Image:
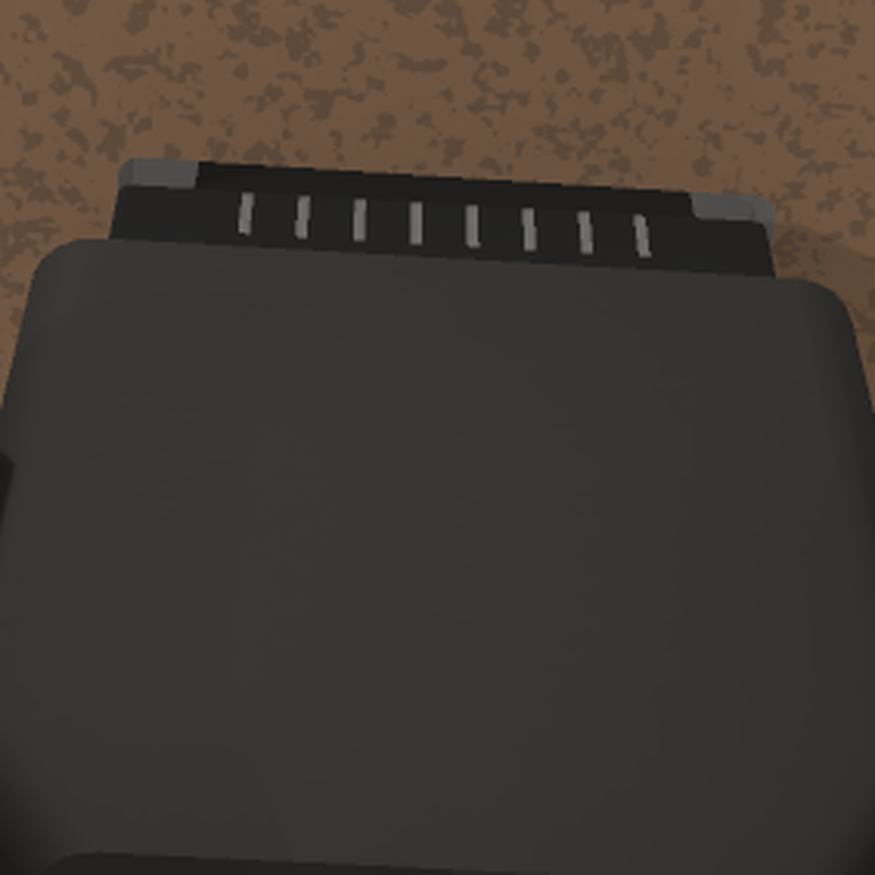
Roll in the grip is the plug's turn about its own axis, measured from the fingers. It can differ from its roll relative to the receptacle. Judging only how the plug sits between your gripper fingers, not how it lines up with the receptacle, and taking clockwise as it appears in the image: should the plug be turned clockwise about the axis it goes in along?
No
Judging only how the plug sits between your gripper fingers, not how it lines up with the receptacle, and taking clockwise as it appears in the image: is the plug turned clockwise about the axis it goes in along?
Yes
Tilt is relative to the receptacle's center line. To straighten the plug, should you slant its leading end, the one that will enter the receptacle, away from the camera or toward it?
away
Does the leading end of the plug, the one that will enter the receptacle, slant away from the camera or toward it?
toward
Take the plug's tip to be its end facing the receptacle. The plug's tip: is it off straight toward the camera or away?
Toward, by 5.2°.
